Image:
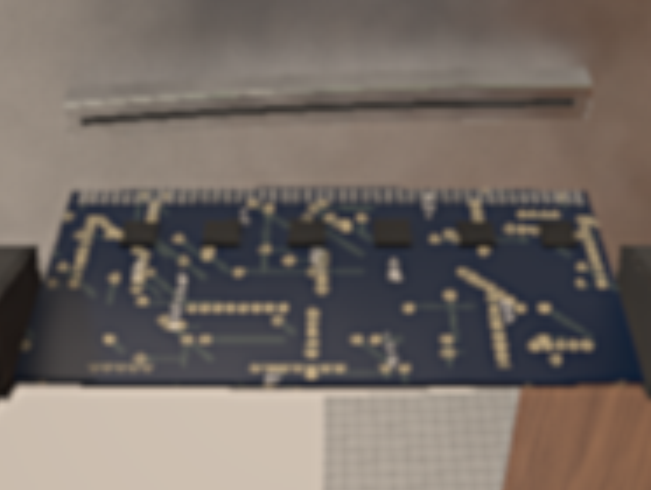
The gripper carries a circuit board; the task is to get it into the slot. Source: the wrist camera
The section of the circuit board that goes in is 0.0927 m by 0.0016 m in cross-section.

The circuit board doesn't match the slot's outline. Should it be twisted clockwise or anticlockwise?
anticlockwise
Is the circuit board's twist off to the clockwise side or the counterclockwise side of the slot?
clockwise
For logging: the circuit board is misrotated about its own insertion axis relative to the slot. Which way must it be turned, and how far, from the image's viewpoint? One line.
counterclockwise 3 degrees
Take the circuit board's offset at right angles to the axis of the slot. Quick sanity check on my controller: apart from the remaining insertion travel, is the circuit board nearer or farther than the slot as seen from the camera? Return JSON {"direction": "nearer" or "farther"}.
{"direction": "farther"}
